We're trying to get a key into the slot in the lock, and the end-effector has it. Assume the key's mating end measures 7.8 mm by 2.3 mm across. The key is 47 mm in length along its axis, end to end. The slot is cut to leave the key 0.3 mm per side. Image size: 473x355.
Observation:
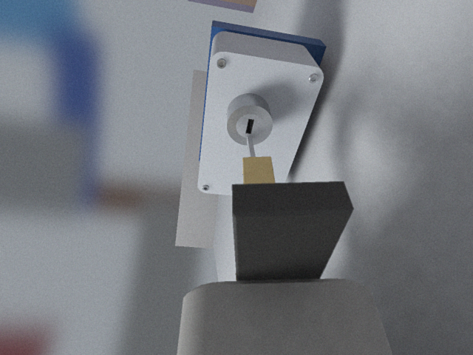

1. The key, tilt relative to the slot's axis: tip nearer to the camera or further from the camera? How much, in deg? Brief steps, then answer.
If it were straight, the key would be seen about 34° from end-on
It's seen about 36° from end-on
Its rear end leans 36 - 34 = 2° further from the camera, so its tip points nearer to the camera
Answer: Nearer, 2°

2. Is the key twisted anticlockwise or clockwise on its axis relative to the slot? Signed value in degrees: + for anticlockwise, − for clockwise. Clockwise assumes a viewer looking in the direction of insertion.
11

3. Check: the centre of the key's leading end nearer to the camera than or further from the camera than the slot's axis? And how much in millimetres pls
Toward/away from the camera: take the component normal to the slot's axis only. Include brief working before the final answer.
Tip at (248, 139), slot at (249, 126)
Gap along the axis ≈ 0.2 mm
Pushed straight in, it lands at (248, 139)
Its miss has a component of 12.3 px further from the camera
Scale that way ≈ 1.67 px/mm
Offset = 12.3 / 1.67 = 7.4 mm
Answer: Further, 7.4 mm
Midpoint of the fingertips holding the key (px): (255, 183)
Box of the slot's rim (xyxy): [245, 118, 254, 133]
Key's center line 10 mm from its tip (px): (250, 150)
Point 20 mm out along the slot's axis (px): (252, 149)
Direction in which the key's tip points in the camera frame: [-0.07, -0.68, 0.73]
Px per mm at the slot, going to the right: 2.0
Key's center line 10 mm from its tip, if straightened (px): (250, 150)
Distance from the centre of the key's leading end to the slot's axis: 7.5 mm
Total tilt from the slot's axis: 3°
